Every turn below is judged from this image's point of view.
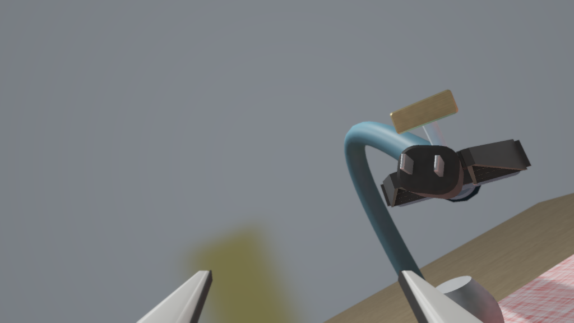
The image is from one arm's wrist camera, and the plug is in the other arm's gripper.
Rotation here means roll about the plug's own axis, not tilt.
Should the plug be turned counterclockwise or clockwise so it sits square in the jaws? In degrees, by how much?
Counterclockwise, 24°
